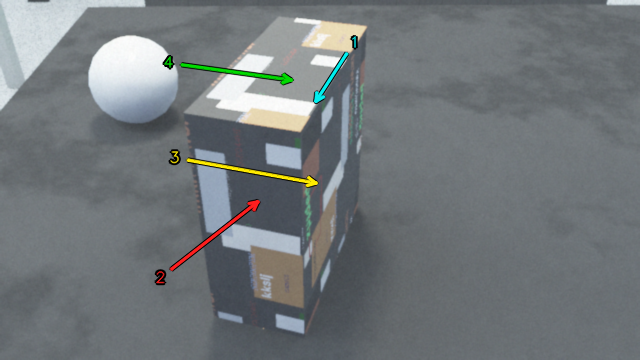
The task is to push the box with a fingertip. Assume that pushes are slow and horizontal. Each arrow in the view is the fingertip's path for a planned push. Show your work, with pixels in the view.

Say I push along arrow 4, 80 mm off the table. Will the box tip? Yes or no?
Center of mass: (290, 170)
Path: (182, 64) to (291, 79)
The push is 80 mm up, and the edge of the base is 18 mm past the center of mass.
Tipping takes table friction over about 0.2, and most tables have more.
Answer: Yes
